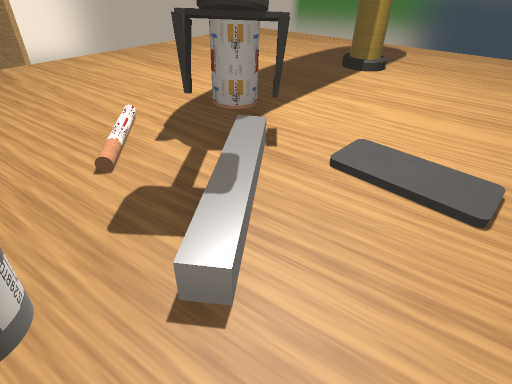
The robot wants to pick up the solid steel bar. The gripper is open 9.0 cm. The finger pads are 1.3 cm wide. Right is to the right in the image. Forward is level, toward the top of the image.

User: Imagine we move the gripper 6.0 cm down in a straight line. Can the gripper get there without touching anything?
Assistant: No
